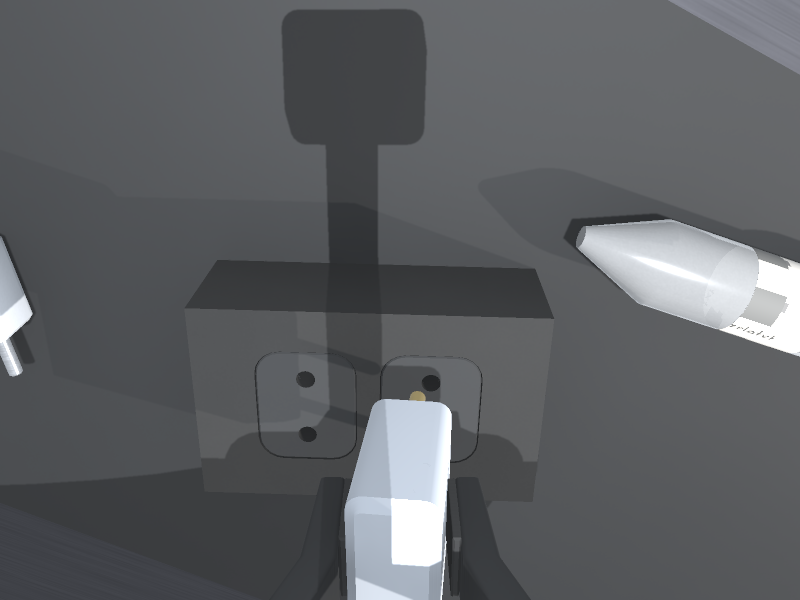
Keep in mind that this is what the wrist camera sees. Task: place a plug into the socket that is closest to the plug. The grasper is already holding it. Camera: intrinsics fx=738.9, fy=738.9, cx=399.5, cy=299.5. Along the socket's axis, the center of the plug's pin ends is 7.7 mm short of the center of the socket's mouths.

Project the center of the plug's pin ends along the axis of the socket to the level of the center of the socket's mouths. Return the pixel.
(417, 410)
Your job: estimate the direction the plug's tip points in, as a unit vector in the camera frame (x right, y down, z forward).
[0.11, -0.40, 0.91]
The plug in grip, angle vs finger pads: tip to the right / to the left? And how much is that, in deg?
right, 6°
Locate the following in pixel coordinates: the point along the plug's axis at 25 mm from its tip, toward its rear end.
(408, 480)
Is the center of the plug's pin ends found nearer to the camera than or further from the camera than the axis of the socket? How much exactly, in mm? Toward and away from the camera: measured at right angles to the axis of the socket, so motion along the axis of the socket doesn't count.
0 mm
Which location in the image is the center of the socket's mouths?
(429, 411)
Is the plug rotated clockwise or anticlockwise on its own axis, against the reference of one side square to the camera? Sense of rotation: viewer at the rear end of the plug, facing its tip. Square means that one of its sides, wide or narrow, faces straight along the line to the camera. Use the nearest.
anticlockwise
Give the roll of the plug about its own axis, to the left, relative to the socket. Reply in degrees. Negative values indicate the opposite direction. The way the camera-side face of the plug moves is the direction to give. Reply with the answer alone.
1
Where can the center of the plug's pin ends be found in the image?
(417, 425)
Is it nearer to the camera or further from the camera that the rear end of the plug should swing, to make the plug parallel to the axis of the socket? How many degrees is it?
further, 1°
